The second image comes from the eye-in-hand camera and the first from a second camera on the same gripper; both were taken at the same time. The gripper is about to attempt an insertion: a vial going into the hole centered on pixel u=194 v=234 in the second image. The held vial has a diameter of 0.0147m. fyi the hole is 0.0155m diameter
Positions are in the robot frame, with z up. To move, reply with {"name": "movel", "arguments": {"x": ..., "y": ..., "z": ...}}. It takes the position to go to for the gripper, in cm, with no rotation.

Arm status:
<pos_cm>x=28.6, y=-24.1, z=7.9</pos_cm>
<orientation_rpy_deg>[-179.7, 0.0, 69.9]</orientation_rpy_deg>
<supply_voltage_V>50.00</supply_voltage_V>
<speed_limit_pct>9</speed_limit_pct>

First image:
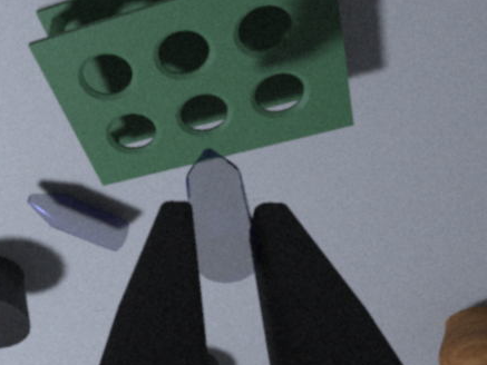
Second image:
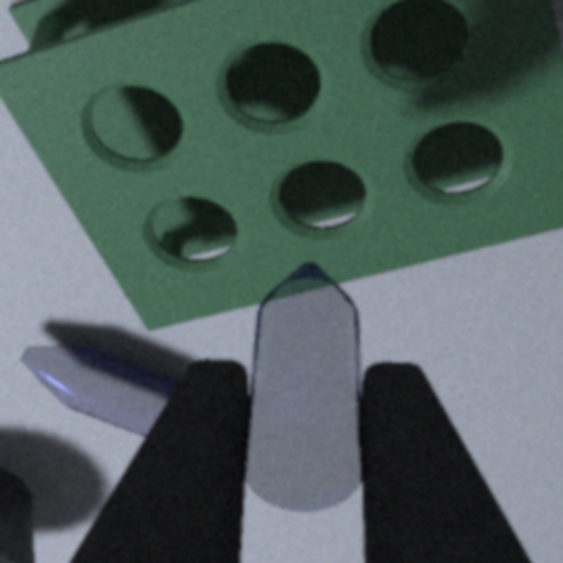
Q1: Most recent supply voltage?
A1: 50.00 V
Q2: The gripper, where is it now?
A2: x=28.6, y=-24.1, z=7.9
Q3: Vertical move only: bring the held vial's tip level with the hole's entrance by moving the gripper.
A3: {"name": "movel", "arguments": {"x": 28.6, "y": -24.1, "z": 5.1}}
